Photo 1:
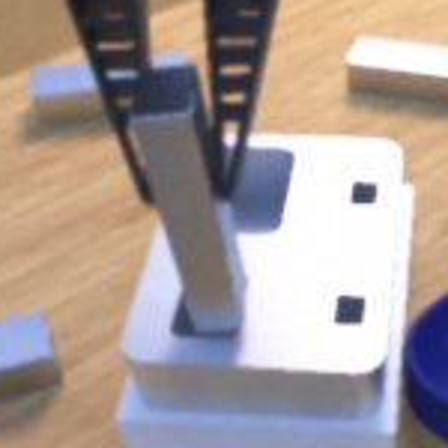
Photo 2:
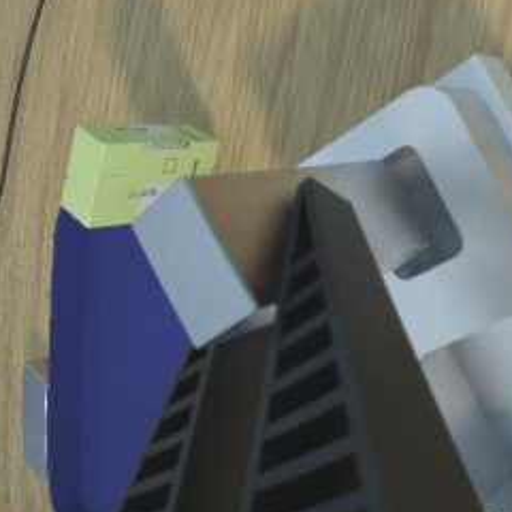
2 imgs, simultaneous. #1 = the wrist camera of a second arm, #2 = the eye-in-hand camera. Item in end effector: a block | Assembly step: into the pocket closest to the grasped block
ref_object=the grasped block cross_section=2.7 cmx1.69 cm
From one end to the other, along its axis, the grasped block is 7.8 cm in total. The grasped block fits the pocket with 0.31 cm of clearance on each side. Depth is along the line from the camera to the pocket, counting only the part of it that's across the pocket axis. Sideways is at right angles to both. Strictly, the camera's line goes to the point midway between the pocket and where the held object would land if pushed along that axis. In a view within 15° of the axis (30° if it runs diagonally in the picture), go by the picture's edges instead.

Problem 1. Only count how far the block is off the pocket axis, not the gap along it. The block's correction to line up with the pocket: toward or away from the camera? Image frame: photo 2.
Toward
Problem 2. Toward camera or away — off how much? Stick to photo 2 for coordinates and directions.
5.0 mm away from the camera.
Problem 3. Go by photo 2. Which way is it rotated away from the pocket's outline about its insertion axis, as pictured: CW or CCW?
CCW
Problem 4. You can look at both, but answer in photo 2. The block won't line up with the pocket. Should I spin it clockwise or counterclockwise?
Spin it 8° clockwise.
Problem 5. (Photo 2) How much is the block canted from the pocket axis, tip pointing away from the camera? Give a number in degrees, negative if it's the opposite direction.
4
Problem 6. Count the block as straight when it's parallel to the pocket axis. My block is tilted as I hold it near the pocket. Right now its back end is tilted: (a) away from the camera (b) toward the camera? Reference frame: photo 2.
b
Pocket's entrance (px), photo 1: (210, 303)
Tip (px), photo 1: (222, 304)
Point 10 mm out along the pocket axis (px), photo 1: (206, 281)
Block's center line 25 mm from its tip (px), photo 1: (206, 245)
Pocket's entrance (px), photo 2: (406, 214)
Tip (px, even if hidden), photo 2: (385, 215)
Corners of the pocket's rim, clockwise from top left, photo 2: (348, 179), (411, 139), (468, 250), (399, 285)
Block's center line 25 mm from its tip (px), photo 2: (340, 228)
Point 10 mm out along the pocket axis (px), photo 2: (387, 219)
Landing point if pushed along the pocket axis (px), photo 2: (389, 214)
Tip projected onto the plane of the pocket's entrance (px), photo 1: (223, 308)
